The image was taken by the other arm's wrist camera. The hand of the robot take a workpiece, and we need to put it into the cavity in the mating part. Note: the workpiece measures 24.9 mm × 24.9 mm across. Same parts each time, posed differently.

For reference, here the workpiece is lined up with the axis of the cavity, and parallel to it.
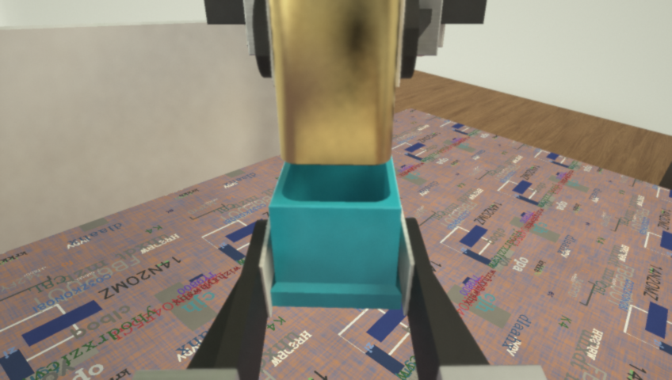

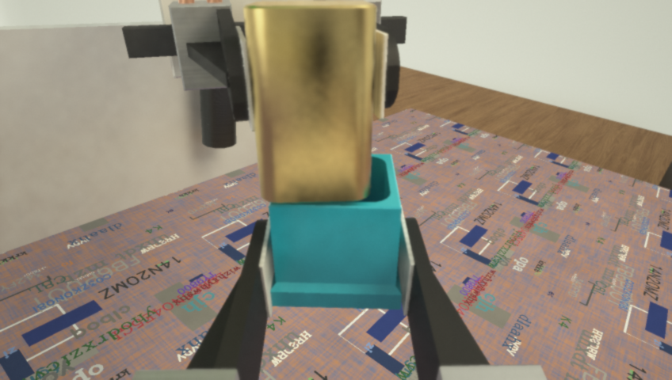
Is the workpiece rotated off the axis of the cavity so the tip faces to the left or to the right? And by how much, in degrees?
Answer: 0 degrees
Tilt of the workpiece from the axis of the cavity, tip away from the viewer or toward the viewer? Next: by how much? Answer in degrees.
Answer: toward, 2 degrees
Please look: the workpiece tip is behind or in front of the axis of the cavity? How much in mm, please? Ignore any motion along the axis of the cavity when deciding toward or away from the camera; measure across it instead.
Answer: in front, 2.9 mm
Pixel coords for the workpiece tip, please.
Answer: (315, 179)
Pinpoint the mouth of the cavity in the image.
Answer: (337, 176)
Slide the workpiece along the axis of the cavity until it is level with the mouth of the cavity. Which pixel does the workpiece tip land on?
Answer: (315, 181)
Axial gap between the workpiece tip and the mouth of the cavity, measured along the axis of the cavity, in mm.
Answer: 0.7 mm

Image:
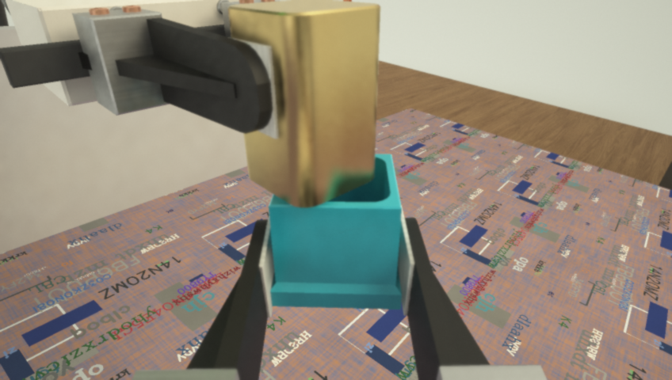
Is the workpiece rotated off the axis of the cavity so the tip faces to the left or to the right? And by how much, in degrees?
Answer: 0 degrees
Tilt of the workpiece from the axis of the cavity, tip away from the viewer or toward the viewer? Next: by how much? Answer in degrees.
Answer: 0 degrees
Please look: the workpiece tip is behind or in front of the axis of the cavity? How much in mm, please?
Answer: in front, 0.4 mm
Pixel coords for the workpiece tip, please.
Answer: (311, 176)
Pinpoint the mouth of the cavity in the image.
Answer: (337, 176)
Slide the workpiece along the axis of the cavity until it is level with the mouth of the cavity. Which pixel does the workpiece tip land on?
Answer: (311, 177)
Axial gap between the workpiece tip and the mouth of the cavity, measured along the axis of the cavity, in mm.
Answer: 0.2 mm
